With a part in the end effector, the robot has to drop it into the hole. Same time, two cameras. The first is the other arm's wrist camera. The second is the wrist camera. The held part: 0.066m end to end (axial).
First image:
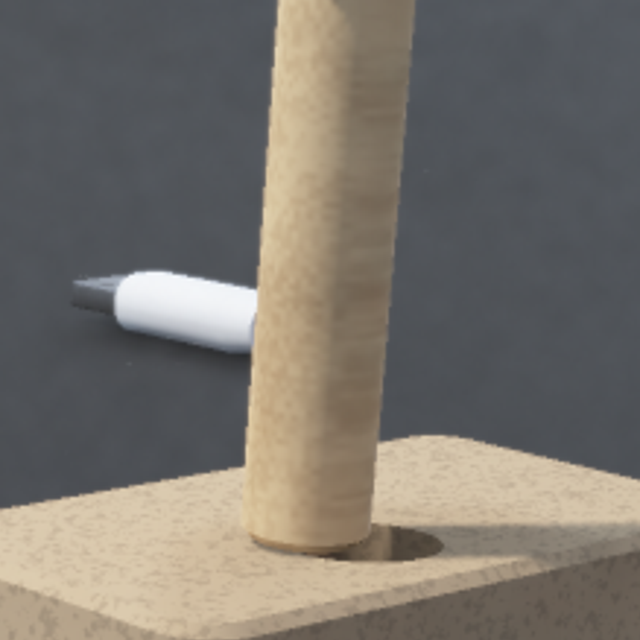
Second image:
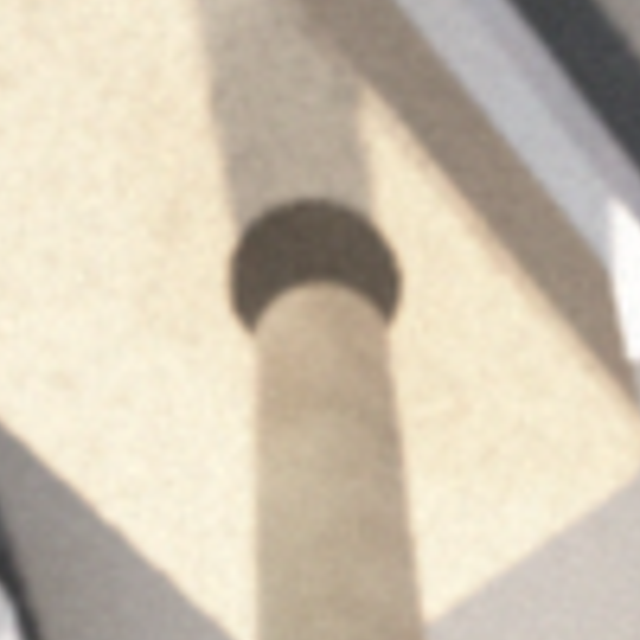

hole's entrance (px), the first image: (361, 542)
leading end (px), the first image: (304, 537)
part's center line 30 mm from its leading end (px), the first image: (336, 137)
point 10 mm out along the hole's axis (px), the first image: (367, 410)
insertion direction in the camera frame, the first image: [-0.02, 0.97, 0.22]
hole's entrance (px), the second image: (314, 285)
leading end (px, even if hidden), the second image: (321, 346)
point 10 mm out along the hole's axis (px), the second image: (311, 353)
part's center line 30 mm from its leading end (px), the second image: (335, 567)
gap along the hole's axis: 0.4 mm
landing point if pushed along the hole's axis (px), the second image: (321, 344)
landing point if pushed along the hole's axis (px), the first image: (304, 542)
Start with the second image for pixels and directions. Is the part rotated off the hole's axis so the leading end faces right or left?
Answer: left
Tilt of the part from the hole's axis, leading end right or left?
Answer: left
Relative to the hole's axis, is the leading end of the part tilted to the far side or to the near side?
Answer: far side
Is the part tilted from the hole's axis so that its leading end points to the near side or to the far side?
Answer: far side
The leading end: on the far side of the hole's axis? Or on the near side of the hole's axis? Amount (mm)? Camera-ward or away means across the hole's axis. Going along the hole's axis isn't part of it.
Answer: far side, 4.3 mm
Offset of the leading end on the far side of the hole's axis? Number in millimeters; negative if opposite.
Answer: 4.3
